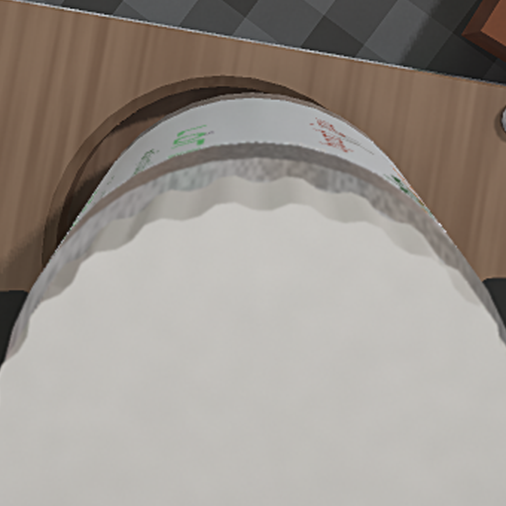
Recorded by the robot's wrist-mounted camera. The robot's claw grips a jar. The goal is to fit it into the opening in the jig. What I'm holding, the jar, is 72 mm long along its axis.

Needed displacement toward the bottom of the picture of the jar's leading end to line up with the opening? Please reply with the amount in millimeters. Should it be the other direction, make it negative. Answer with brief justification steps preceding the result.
Leading end at (253, 261), opening at (223, 258)
Gap along the axis ≈ 3.6 mm
Pushed straight in, it lands at (252, 256)
Its miss has a component of 1.7 px toward the top of the picture
Scale that way ≈ 5.72 px/mm
Offset = 1.7 / 5.72 = 0.3 mm
Answer: 0.3
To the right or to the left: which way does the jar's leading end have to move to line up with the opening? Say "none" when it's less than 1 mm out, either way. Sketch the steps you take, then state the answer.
Leading end at (253, 261), opening at (223, 258)
Gap along the axis ≈ 3.6 mm
Pushed straight in, it lands at (252, 256)
Its miss has a component of 29.4 px to the right
Scale that way ≈ 5.62 px/mm
Offset = 29.4 / 5.62 = 5.2 mm
Answer: Left
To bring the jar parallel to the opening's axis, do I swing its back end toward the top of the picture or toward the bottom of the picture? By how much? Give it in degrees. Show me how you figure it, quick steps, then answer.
Leading end at (253, 261)
50 mm back along its center line: (257, 388)
If it were straight, that would be at (260, 350)
The difference has a component of 38.7 px toward the bottom of the picture
At about 8.44 px/mm, that's 38.7 / 8.44 = 4.6 mm
Its back end leans asin(4.6 / 50) = 5° that way, so its leading end points toward the top of the picture
Answer: Up, 5 degrees
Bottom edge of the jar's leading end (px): (253, 418)
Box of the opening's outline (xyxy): [53, 87, 394, 434]
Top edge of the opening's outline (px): (223, 86)
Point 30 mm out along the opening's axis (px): (220, 302)
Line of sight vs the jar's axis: 17 degrees
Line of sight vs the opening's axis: 12 degrees
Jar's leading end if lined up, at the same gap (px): (223, 262)
